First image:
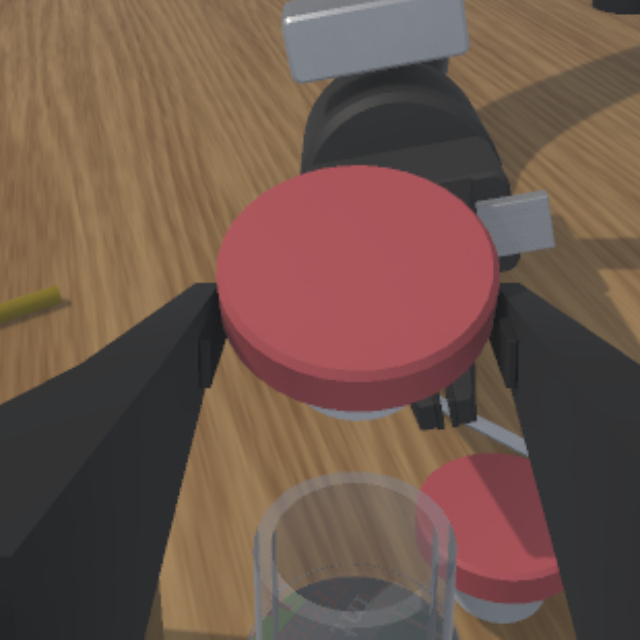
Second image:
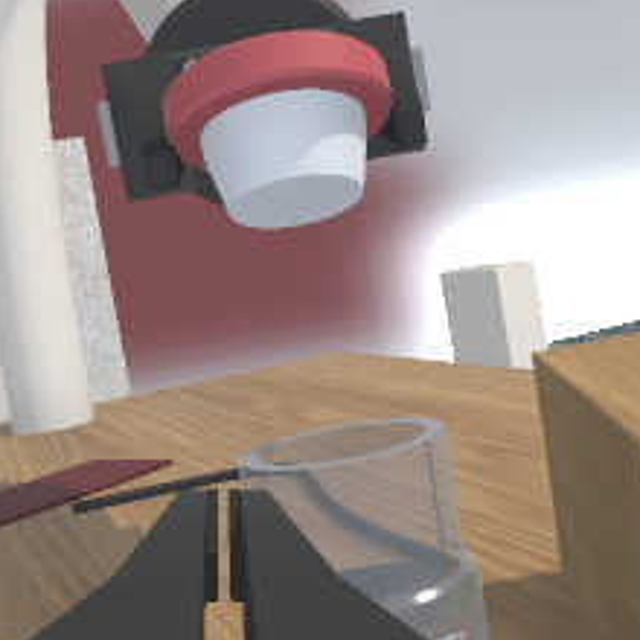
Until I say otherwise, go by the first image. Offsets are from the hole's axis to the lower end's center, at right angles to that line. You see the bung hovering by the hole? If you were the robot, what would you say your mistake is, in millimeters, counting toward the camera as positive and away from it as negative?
+4.1 mm
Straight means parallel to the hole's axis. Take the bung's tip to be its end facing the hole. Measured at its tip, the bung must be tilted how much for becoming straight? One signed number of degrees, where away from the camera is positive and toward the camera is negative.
-18.7°
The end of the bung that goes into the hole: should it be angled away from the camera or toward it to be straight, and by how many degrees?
Toward the camera, 18.7°
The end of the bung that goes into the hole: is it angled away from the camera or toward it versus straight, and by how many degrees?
Away from the camera, 18.7°
